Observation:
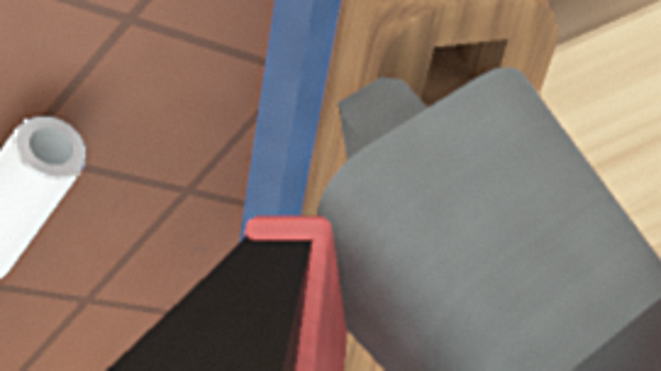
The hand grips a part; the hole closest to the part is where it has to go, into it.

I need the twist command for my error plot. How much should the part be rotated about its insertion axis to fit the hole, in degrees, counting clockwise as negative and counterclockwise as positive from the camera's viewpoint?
-13°
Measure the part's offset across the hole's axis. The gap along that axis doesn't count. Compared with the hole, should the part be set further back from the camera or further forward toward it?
Further back
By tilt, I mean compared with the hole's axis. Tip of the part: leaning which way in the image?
Left
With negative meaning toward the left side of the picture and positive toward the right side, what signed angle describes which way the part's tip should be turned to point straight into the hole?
+19°
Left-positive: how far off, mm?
10.7 mm
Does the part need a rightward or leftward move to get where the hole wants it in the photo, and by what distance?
Rightward, 10.7 mm
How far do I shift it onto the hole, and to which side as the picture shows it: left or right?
10.7 mm to the right
